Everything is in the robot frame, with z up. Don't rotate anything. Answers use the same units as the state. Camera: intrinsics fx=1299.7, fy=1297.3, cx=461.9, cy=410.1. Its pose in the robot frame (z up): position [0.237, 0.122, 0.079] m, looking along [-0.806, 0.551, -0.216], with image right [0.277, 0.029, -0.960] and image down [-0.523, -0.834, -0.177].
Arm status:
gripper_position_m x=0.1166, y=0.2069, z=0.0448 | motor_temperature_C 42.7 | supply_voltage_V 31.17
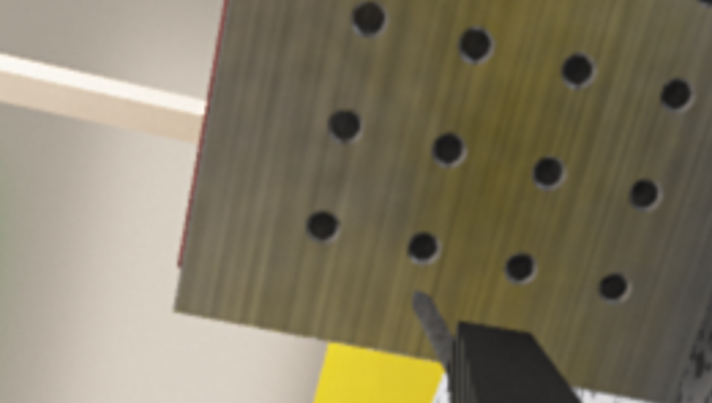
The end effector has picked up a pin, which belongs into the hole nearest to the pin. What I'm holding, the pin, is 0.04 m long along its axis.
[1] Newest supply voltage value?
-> 31.17 V
